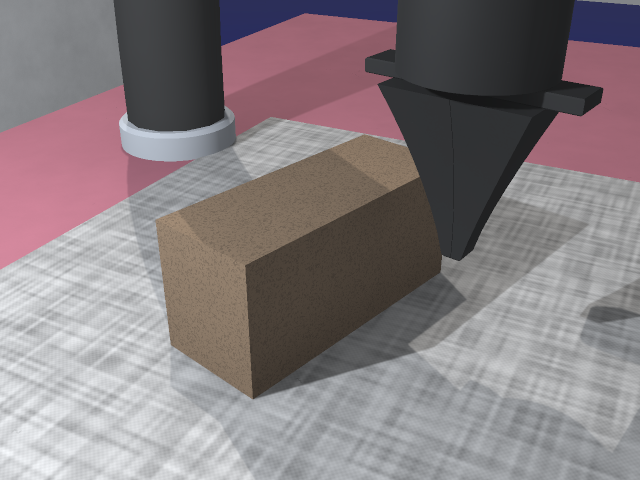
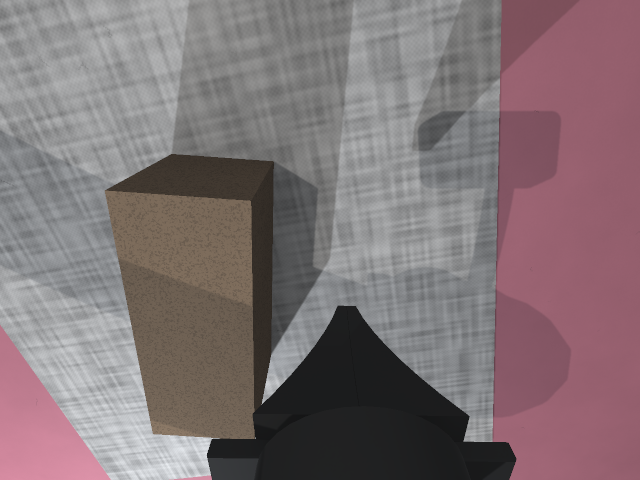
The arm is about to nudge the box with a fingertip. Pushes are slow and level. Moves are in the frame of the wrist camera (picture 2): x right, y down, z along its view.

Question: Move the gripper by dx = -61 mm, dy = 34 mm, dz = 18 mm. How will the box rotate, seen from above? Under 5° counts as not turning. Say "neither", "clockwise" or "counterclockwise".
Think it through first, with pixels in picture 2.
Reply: The push goes from [346, 314] to [231, 371].
In picture 2, it goes mostly left.
The center of mass is at [213, 297]. Projected to the push's height, it's at [201, 321].
The push's line passes below the center of mass.
Pushing left, below the center of mass, turns it clockwise.
Answer: clockwise

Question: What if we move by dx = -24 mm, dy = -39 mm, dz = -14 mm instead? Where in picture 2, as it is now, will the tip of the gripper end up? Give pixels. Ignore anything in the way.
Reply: [294, 234]

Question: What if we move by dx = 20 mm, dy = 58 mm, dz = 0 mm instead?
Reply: [387, 432]
